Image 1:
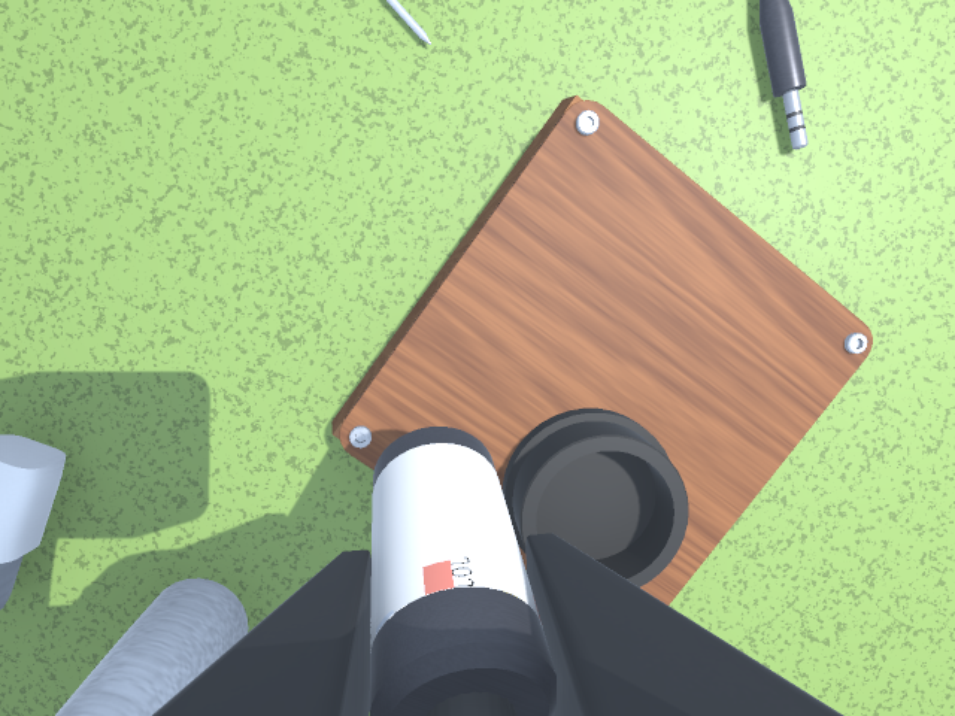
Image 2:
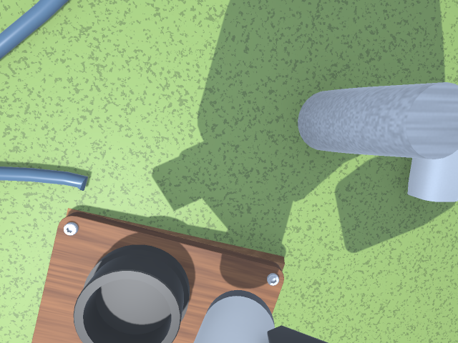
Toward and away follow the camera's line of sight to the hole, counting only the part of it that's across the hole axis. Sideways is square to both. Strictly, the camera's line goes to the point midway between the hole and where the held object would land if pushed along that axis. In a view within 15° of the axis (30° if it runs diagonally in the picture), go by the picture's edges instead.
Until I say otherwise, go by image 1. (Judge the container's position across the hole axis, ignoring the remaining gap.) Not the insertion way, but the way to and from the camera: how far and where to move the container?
27.1 mm farther from the camera
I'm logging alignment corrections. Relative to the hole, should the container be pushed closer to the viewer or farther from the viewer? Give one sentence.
It should be pushed farther from the viewer.
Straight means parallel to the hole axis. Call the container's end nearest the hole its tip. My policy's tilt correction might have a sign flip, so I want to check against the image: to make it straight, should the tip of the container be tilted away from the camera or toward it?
The tip should be tilted away from the camera.
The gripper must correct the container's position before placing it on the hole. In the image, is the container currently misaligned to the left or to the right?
To the left
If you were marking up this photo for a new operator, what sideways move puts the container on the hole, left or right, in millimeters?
Right, 30.9 mm
